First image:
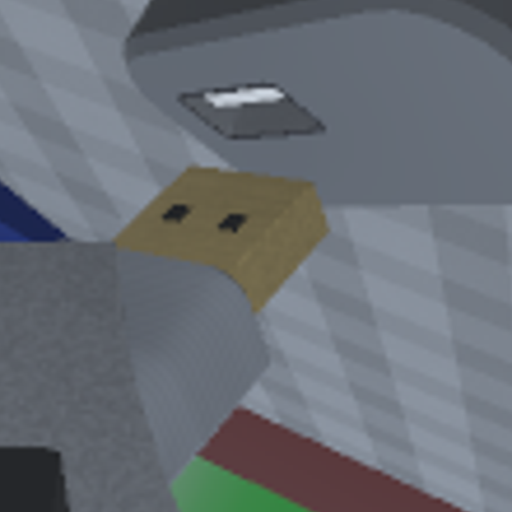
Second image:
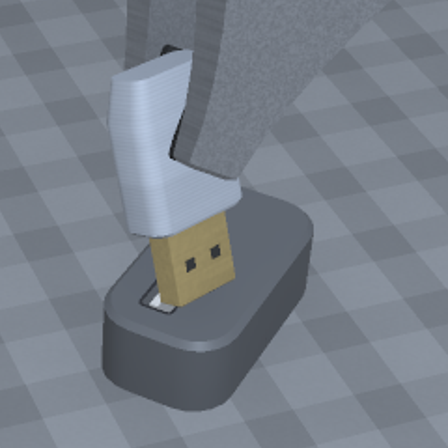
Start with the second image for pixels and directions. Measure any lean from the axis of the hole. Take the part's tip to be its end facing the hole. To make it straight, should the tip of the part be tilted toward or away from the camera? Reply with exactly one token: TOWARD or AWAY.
AWAY

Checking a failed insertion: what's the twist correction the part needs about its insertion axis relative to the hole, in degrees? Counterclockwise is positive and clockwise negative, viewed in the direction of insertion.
18.2°

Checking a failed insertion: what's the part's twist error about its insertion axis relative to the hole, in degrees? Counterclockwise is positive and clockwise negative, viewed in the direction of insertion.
-18.2°

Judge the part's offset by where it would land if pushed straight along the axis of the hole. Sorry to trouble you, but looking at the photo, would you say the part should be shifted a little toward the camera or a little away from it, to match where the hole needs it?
away

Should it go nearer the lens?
No

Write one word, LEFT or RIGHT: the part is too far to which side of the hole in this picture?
RIGHT

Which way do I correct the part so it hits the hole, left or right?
left

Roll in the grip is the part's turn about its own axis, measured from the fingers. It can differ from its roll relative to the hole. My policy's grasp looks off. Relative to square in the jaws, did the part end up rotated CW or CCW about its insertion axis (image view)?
CCW

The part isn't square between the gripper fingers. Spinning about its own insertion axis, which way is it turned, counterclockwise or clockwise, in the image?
counterclockwise

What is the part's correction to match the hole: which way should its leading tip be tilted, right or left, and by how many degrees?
Left, 13.7 degrees
